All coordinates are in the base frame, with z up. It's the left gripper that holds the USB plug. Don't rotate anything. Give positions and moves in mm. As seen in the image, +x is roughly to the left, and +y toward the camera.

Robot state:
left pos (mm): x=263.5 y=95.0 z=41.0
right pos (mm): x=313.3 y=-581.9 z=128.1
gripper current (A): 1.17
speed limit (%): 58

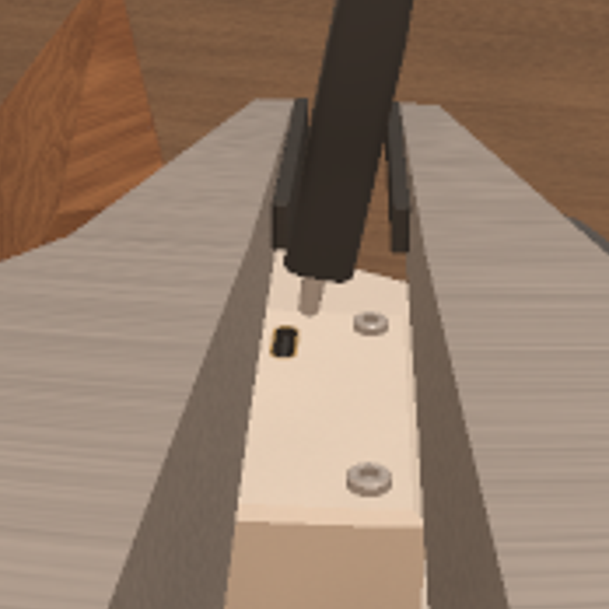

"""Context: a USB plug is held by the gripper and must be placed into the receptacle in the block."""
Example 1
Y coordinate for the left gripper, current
95.0
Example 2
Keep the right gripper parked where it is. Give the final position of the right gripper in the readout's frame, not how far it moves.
x=313.3 y=-581.9 z=128.1
